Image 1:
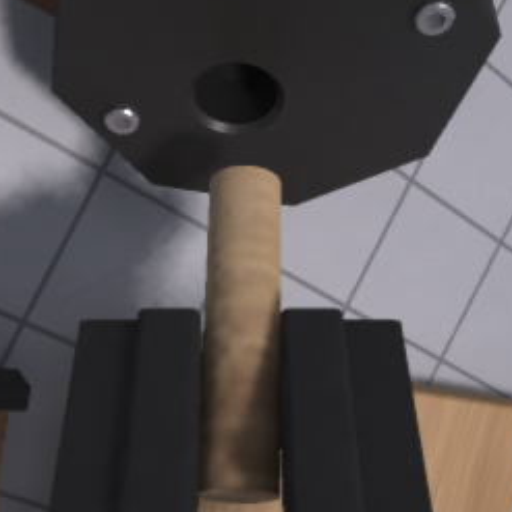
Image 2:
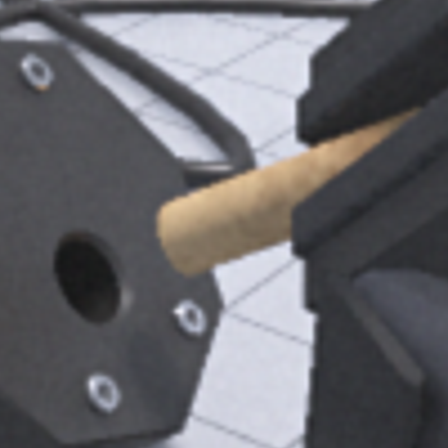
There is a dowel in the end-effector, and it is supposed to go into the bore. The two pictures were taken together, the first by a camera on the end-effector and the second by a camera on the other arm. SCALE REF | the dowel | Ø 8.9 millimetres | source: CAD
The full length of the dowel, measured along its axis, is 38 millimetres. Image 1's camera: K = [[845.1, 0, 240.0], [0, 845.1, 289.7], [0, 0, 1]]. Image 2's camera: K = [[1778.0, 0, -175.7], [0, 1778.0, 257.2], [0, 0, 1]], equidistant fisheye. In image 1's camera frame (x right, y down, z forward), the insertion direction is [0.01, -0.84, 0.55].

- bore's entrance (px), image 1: (235, 99)
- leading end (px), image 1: (245, 184)
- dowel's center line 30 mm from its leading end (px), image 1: (240, 418)
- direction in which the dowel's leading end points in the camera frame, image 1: [0.02, -0.91, 0.40]
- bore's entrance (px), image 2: (93, 278)
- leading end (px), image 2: (180, 239)
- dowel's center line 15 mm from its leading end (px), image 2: (288, 200)
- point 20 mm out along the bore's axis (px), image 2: (212, 214)
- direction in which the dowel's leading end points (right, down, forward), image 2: [-0.69, 0.28, 0.66]
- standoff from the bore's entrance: 13 mm
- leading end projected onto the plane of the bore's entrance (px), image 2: (108, 278)
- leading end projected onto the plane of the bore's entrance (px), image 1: (246, 112)

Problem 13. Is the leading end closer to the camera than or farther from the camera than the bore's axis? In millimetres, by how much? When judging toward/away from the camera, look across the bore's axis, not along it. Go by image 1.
farther, 2 mm

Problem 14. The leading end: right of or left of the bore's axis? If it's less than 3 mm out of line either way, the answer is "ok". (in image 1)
ok

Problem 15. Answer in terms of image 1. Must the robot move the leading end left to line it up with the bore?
yes

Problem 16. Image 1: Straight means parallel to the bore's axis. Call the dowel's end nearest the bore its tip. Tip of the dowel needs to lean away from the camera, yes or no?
Yes

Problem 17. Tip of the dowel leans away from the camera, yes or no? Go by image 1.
No

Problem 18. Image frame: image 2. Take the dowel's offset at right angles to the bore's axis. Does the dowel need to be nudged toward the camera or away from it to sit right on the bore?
Toward it
